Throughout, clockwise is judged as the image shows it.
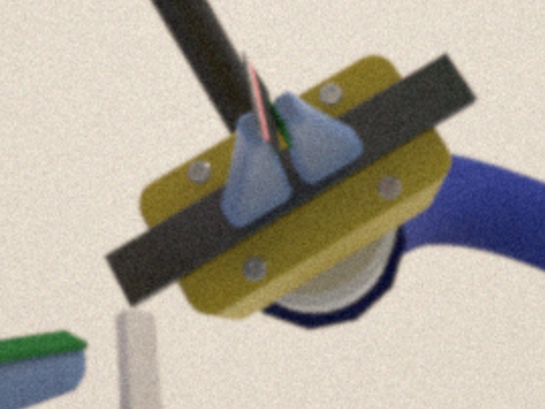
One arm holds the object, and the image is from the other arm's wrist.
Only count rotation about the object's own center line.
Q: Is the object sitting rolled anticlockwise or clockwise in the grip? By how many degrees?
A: 18.8° clockwise
